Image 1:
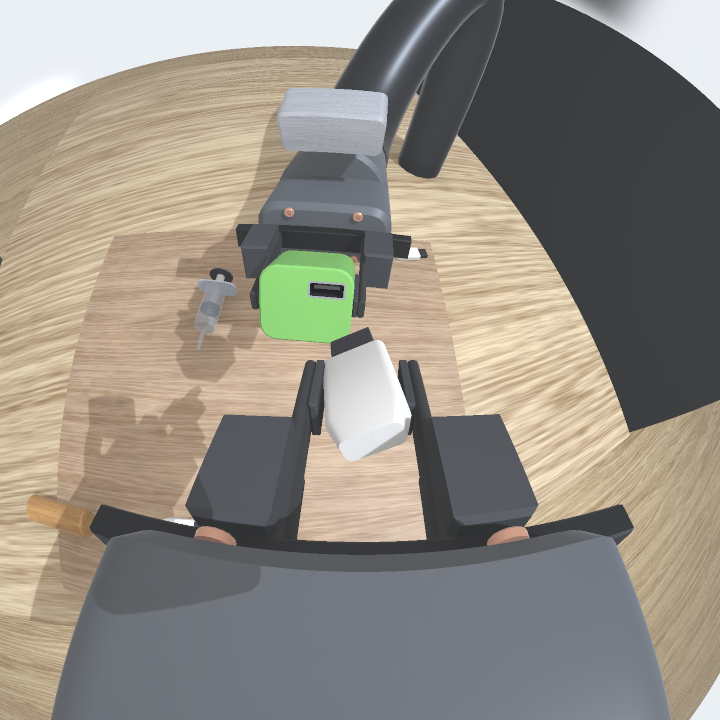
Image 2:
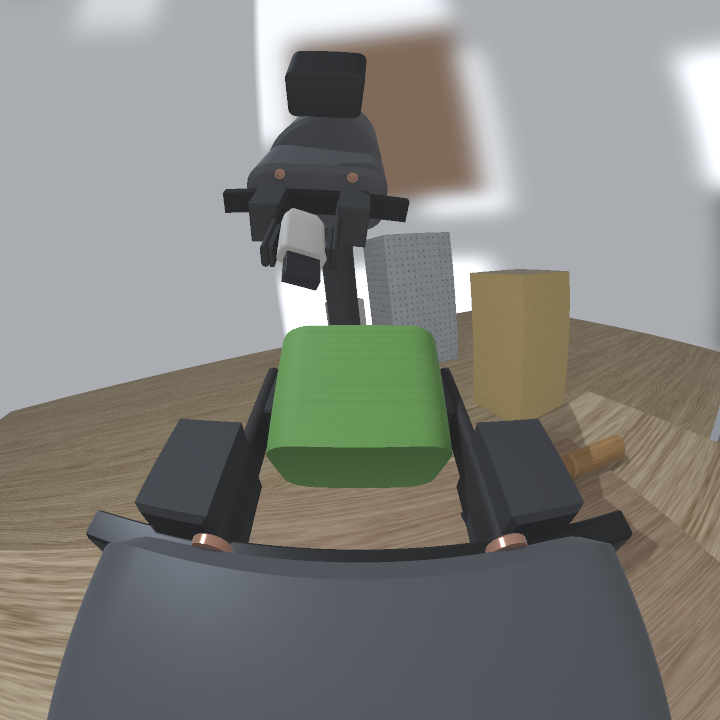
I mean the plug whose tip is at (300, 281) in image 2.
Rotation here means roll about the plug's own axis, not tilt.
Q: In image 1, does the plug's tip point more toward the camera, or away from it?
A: away

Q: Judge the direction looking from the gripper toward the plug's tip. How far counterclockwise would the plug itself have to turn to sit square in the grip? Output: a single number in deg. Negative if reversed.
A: -21.2
